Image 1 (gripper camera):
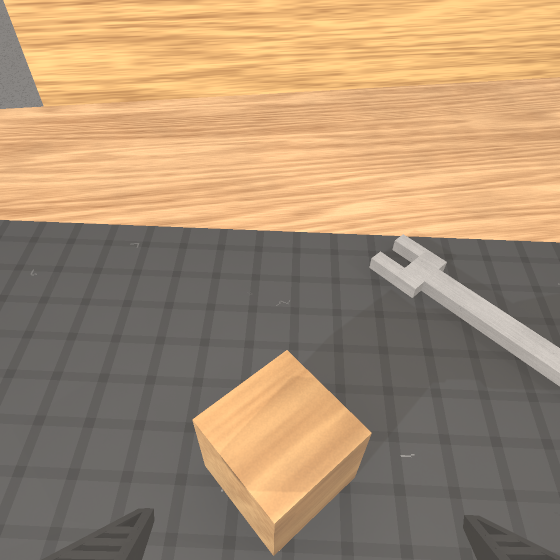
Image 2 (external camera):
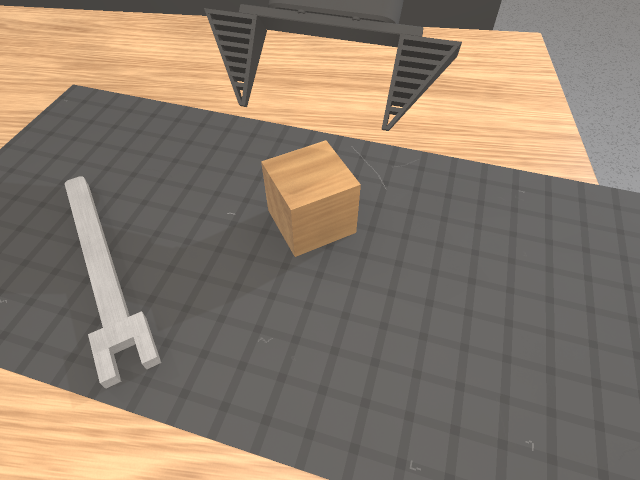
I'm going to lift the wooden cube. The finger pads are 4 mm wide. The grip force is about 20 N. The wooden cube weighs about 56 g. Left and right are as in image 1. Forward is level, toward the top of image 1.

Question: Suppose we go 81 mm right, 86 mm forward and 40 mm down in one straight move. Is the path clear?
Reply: No.
